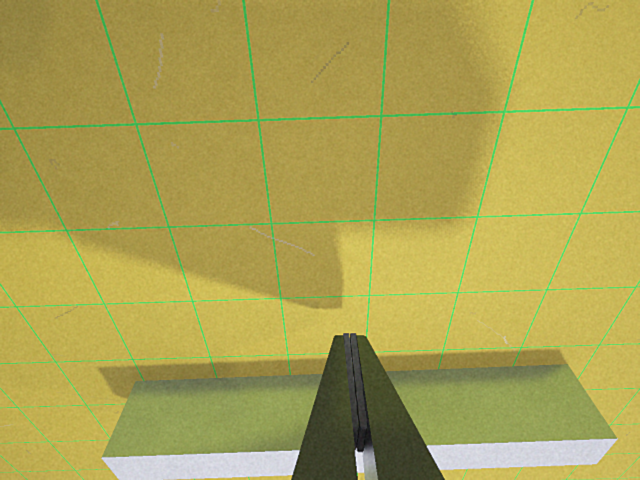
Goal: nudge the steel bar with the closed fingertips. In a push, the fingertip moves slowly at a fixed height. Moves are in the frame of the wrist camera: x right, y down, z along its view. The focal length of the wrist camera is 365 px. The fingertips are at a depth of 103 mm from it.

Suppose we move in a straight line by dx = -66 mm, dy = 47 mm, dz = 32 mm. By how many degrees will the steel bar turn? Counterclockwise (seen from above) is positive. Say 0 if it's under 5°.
15

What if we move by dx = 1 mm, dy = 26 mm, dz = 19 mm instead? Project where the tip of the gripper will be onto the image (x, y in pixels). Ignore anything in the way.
(348, 407)

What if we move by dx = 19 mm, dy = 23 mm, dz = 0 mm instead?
(415, 428)

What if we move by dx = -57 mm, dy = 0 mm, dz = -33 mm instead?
(60, 395)
